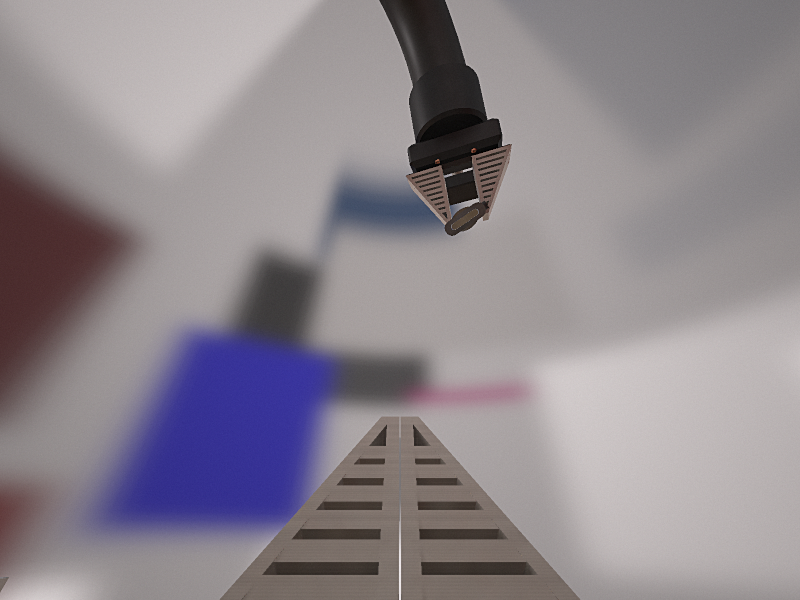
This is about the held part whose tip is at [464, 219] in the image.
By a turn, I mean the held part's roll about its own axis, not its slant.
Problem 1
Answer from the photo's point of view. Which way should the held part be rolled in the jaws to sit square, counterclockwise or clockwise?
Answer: clockwise

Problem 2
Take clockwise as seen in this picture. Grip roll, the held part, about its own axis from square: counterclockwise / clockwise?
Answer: counterclockwise

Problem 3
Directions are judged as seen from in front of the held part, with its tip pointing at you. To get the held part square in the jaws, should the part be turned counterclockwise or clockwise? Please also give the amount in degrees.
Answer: clockwise, 21°
